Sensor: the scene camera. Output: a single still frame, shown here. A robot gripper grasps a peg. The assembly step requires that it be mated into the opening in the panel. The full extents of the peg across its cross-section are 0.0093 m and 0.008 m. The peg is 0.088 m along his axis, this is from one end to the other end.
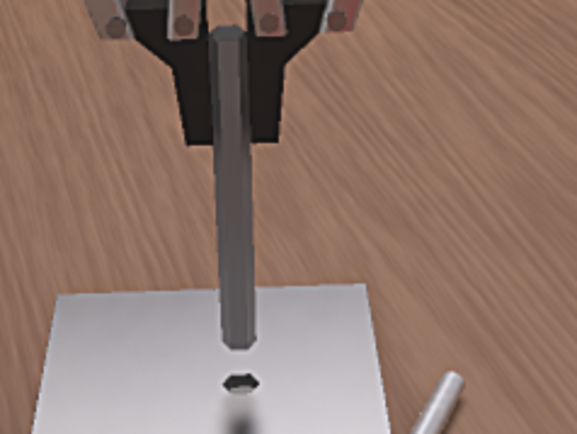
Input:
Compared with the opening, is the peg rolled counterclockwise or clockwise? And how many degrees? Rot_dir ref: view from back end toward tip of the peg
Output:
Can't tell exactly from this view: probably between 24° clockwise and 5° counterclockwise. A closer look or another angle would help.

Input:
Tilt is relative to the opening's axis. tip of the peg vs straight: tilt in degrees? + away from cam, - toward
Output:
+3°

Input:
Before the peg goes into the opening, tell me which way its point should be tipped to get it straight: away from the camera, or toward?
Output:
Toward

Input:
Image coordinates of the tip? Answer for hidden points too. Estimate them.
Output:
[239, 342]

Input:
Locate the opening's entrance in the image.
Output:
[241, 383]

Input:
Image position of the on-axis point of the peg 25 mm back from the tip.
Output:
[236, 264]

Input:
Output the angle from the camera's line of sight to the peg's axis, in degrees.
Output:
53

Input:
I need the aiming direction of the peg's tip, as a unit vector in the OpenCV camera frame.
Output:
[0.01, 0.77, 0.64]

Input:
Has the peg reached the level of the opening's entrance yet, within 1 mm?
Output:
No

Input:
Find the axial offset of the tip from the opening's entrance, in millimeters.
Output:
13.3

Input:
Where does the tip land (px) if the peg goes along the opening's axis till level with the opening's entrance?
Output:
[241, 383]

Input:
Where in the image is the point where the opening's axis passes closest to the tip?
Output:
[239, 343]

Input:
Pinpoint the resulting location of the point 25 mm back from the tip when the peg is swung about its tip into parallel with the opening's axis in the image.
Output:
[235, 261]
